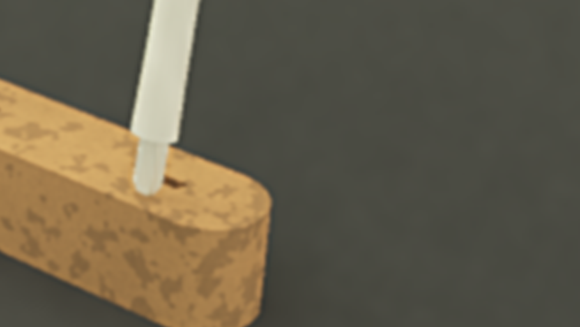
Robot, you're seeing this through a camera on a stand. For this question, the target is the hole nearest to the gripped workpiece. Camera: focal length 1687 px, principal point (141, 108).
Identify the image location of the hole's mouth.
(170, 182)
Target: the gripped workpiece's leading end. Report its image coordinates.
(144, 192)
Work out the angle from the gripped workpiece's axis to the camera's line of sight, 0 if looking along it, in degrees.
68.4°
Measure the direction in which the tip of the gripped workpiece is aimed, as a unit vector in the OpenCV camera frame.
[-0.16, 0.93, 0.32]
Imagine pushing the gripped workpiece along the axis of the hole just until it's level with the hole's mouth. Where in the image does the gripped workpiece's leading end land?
(144, 193)
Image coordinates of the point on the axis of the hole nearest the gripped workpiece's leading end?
(170, 180)
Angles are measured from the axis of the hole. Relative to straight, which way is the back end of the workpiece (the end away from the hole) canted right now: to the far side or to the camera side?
Far side
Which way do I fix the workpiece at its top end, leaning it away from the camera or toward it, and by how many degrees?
Toward the camera, 8.3°
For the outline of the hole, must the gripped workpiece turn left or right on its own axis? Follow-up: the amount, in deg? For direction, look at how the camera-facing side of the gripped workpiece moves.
Can't tell exactly from this view: probably between 2.0° left and 33.0° right. I'd look again from closer, or from another side.
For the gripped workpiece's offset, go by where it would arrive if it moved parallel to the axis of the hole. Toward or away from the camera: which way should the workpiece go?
Away from the camera
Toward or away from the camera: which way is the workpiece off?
Toward the camera
